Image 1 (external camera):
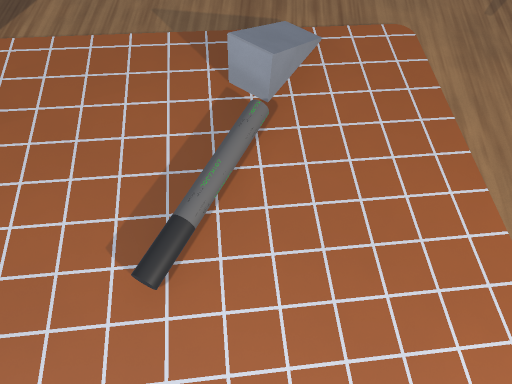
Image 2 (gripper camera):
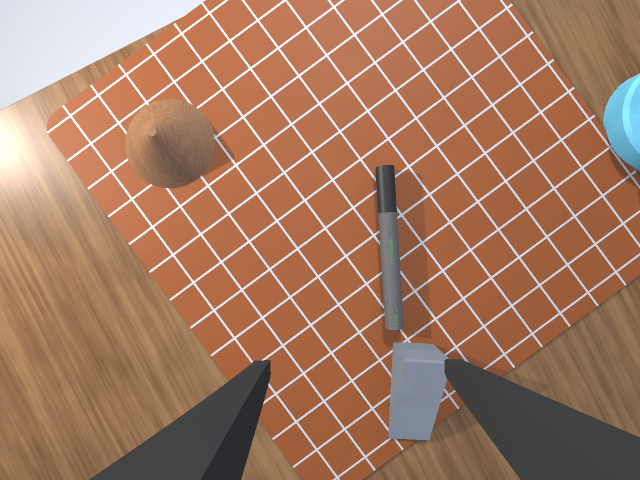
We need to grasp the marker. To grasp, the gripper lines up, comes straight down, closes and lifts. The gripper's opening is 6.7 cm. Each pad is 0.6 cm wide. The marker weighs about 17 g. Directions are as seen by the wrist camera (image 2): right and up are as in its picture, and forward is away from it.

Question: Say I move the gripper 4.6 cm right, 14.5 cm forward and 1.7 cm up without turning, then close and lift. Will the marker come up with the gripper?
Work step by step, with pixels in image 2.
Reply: Open fingertips: [353, 279] and [436, 278]
Their height above the table: 2.7 cm
Way in: clear.
Between the pads: nothing. They close 1.1 cm short of it.
Answer: No

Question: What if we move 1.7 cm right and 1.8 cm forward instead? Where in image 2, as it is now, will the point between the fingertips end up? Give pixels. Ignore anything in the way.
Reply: [392, 351]

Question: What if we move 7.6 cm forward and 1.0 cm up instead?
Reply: [343, 304]

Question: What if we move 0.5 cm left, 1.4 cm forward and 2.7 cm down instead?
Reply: [341, 418]

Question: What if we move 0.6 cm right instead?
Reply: [373, 367]

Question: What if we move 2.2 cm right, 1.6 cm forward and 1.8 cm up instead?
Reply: [404, 311]

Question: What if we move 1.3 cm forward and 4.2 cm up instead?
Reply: [354, 257]

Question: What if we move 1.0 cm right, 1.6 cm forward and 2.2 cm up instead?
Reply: [377, 303]
